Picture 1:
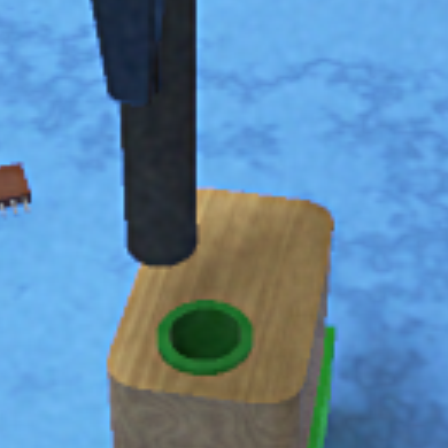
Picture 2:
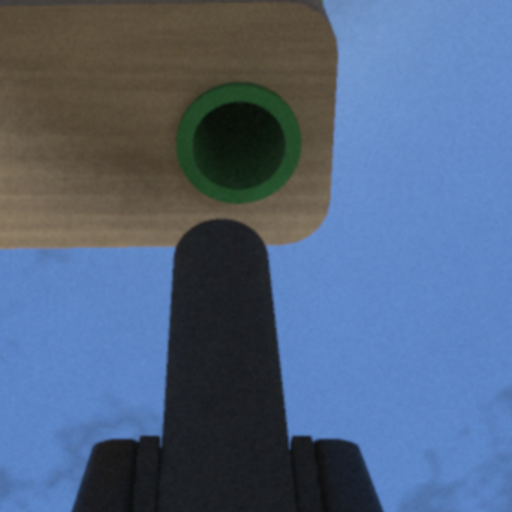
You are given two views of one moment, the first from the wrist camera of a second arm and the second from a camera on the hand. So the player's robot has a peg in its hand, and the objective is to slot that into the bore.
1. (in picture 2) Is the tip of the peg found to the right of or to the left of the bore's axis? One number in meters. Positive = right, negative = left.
-0.003
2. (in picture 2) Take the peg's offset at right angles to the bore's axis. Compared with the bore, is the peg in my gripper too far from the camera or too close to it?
It's too far from the camera.
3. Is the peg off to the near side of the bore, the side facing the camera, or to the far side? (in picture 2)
far
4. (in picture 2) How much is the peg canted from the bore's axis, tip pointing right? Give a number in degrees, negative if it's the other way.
0.0
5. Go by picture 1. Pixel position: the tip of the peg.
(162, 247)
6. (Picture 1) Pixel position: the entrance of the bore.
(205, 334)
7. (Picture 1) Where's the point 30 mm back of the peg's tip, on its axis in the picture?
(158, 123)
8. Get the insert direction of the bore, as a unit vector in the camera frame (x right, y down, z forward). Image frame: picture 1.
[-0.08, 0.80, 0.60]
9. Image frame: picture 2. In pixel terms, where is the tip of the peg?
(220, 258)
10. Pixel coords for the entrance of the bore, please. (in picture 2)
(238, 146)
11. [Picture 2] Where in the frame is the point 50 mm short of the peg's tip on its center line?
(226, 497)
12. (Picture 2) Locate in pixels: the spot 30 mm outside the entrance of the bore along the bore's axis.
(245, 235)
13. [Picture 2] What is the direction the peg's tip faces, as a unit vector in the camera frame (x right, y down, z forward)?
[0.00, -0.52, 0.85]
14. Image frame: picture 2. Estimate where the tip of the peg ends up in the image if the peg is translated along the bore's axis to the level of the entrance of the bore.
(219, 200)
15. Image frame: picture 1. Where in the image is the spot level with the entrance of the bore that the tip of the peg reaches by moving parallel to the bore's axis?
(163, 317)
